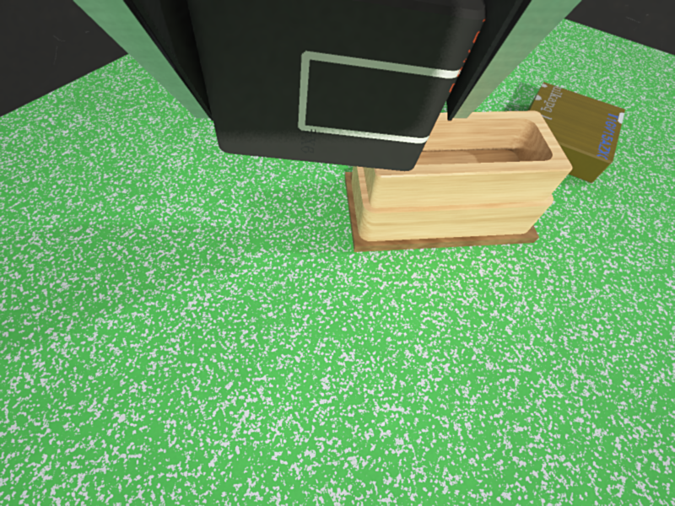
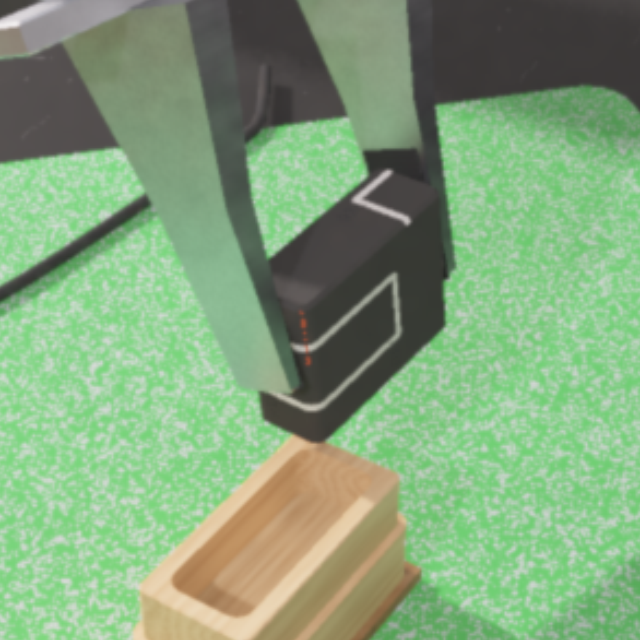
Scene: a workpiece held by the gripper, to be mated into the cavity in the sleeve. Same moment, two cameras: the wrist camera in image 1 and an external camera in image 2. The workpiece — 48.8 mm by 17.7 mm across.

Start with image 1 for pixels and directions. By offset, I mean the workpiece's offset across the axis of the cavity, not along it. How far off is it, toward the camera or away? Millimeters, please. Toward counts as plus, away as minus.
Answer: +21.9 mm
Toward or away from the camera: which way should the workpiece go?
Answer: Away from the camera
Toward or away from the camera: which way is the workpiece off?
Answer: Toward the camera
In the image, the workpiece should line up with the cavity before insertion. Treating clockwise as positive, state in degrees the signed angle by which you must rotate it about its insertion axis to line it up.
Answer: -5°
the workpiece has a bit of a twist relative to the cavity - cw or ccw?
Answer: cw
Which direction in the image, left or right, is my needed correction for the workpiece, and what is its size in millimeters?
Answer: Right, 38.9 mm
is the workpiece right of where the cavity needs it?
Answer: no
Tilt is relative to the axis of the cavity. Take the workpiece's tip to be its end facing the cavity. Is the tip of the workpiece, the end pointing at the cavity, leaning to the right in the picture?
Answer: No
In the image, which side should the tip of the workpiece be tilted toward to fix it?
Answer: Right
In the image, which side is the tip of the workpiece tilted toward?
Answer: Left
